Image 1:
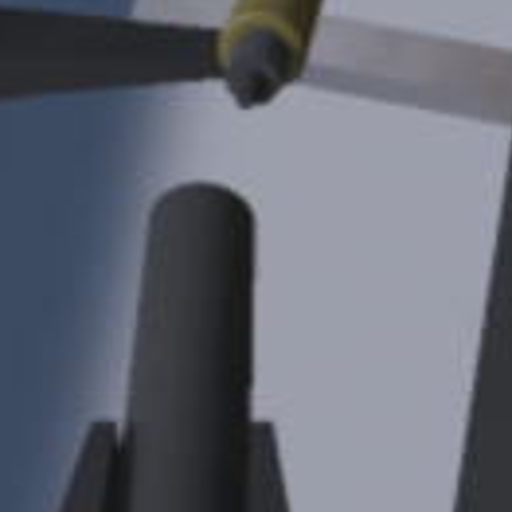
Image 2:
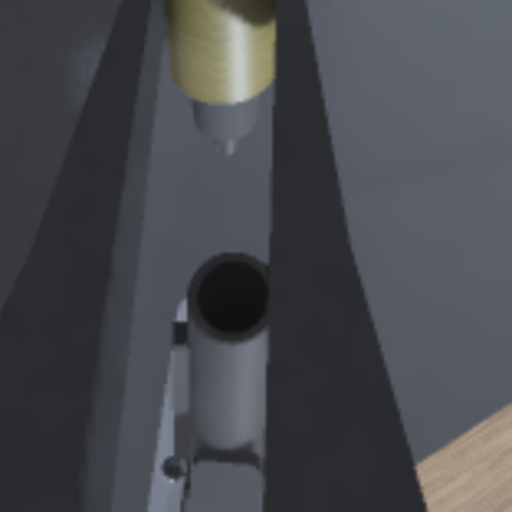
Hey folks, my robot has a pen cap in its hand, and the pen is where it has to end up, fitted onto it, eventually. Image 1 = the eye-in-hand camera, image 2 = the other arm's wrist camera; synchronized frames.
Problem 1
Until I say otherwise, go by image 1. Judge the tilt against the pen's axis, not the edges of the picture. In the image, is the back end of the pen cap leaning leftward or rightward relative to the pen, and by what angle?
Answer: Rightward, 9°
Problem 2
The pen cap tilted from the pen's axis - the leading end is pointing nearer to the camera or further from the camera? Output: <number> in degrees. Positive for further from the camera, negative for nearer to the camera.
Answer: -1
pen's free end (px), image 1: [245, 101]
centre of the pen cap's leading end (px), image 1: [202, 223]
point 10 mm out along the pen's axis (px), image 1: [232, 138]
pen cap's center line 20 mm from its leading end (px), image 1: [194, 336]
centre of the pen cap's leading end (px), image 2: [233, 296]
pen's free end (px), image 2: [227, 146]
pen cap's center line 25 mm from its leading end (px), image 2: [229, 373]
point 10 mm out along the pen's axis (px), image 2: [228, 199]
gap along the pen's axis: 30.5 mm
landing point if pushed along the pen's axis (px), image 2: [228, 147]
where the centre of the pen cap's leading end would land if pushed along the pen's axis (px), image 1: [245, 100]
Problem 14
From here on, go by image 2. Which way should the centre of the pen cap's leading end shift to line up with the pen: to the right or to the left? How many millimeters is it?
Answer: 0.1 mm left
